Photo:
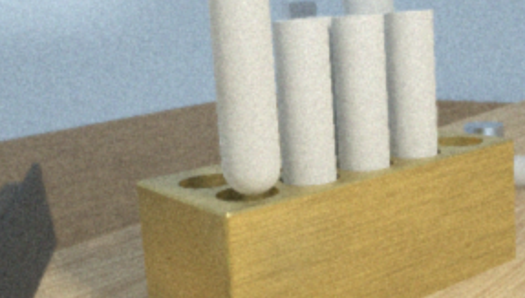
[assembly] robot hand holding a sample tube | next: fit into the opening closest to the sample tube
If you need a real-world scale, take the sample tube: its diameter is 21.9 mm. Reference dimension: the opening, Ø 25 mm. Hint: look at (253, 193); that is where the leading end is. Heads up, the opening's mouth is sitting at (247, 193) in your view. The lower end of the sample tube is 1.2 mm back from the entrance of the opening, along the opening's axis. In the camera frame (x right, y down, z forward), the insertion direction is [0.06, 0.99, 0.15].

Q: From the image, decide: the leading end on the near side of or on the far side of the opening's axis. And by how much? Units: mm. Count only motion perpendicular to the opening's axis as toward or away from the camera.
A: Unclear from this view: somewhere between 9.0 mm to the near side and 3.0 mm to the far side. I'd look again from closer, or from another side.
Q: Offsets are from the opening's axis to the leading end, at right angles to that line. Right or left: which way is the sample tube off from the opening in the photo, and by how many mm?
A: Right, 2.2 mm
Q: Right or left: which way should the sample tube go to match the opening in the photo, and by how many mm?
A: Left, 2.2 mm
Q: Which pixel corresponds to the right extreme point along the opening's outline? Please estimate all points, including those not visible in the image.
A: (279, 190)
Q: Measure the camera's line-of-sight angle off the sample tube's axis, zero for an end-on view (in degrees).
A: 76
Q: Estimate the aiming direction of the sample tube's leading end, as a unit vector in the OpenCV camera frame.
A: [0.06, 0.99, 0.15]
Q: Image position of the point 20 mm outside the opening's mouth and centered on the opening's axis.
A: (243, 142)
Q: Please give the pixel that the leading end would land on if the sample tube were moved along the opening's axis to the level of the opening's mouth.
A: (253, 196)
